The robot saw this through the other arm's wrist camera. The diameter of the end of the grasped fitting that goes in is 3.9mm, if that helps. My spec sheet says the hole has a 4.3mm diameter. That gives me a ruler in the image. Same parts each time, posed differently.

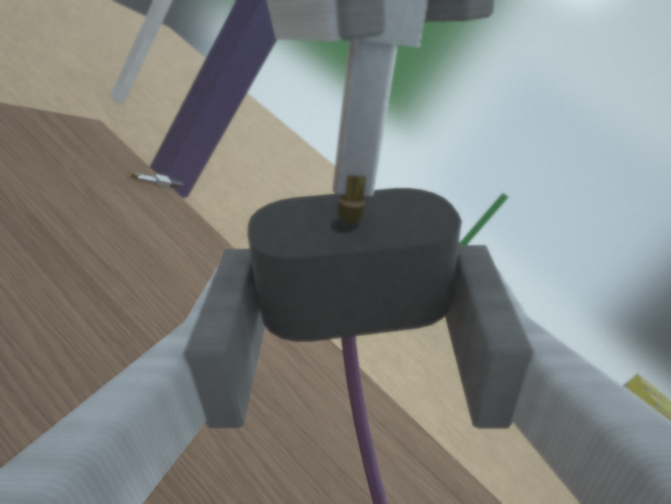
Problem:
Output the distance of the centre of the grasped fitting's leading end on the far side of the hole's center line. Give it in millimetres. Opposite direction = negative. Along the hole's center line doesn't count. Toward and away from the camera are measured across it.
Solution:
0.9

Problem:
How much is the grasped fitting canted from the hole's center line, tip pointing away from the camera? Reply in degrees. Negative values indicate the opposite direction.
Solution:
-6.0

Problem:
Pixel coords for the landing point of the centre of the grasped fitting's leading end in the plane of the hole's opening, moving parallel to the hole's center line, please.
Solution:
(349, 222)

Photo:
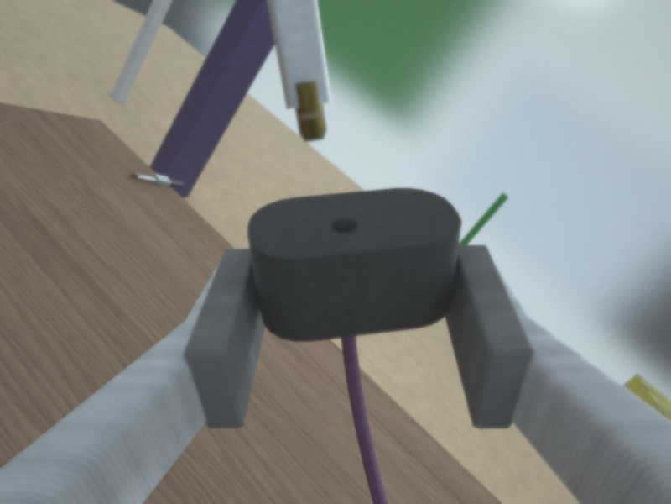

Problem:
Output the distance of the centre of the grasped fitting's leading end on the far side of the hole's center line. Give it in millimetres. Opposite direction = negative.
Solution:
1.4

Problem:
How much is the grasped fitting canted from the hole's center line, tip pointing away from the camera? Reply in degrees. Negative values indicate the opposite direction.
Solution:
-14.1

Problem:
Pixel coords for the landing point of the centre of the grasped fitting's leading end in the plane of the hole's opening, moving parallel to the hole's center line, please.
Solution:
(319, 221)

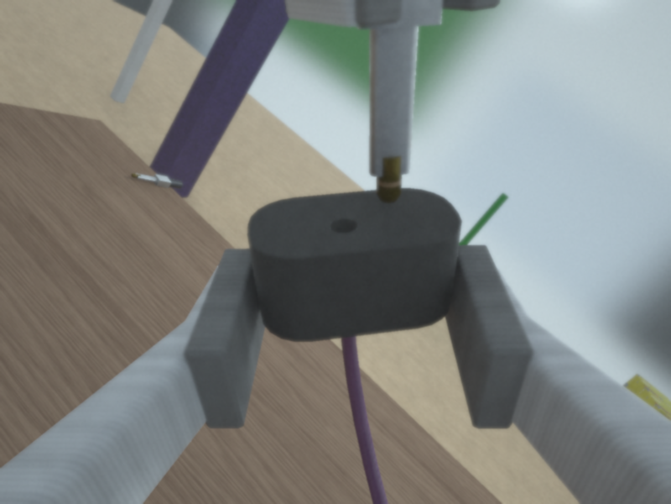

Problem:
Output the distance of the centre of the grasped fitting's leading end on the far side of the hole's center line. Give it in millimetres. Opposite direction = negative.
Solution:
5.3

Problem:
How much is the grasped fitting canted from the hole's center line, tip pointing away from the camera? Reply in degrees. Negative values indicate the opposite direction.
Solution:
0.0

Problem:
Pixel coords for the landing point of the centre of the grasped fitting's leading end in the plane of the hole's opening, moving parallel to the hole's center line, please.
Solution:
(388, 208)
